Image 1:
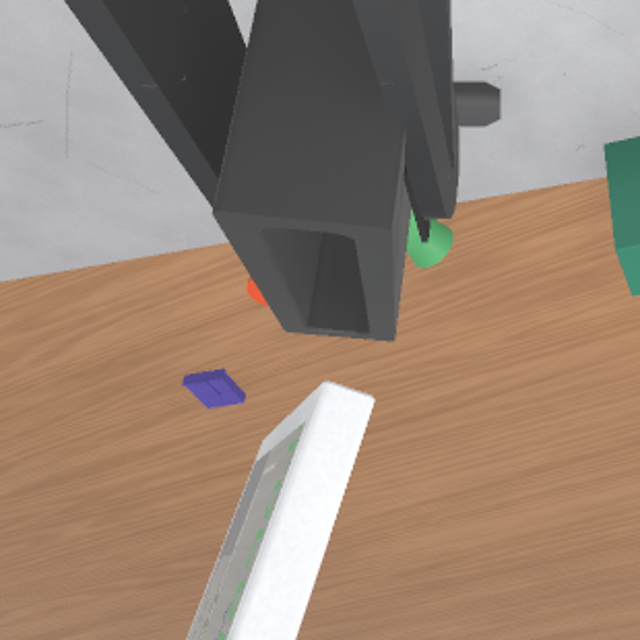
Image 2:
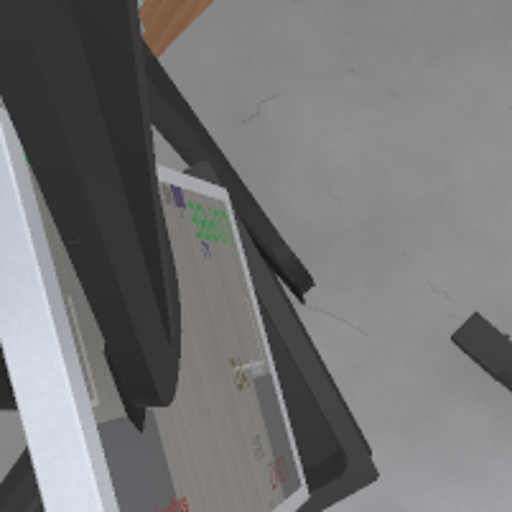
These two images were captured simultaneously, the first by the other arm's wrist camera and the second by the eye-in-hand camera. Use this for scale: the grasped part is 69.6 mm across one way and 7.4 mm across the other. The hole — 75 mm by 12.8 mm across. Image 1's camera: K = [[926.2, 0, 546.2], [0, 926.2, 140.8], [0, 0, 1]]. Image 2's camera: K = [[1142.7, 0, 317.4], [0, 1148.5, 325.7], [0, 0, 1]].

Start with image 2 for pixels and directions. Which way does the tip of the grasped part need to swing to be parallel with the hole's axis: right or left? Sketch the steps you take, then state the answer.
Tip at [252, 347]
50 mm back along its center line: [183, 359]
If it were straight, that would be at [245, 358]
The difference has a component of 62.4 px left
At about 5.79 px/mm, that's 62.4 / 5.79 = 10.8 mm
Its back end leans asin(10.8 / 50) = 12° that way, so its tip points right
Answer: Left
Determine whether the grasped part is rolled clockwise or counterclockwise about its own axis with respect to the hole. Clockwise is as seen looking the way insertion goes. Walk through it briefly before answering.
Across its tip, its midline runs from [210, 191] to [294, 503]
Matched to the hole, that would run from [177, 206] to [328, 490]
So it's rolled about 13° clockwise
Answer: Clockwise
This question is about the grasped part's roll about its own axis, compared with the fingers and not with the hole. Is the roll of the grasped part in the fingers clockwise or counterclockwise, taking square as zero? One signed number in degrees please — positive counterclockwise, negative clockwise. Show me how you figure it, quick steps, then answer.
Across its tip, its midline runs from [210, 191] to [294, 503]
Square in the fingers, that would run from [247, 185] to [257, 507]
So it's rolled about 14° counterclockwise
Answer: 14
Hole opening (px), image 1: [325, 292]
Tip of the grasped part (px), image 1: [309, 421]
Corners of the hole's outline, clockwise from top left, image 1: [257, 226], [353, 235], [369, 335], [308, 329]
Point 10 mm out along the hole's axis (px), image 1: [316, 351]
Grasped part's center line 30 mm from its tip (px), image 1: [237, 621]
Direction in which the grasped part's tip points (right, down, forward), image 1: [0.23, -0.84, 0.49]
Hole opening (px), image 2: [251, 342]
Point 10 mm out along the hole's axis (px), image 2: [250, 344]
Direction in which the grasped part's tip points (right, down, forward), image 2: [0.18, -0.02, 0.98]
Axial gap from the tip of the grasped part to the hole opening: 21.3 mm
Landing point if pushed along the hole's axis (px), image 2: [254, 343]
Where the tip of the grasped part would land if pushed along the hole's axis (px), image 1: [329, 293]
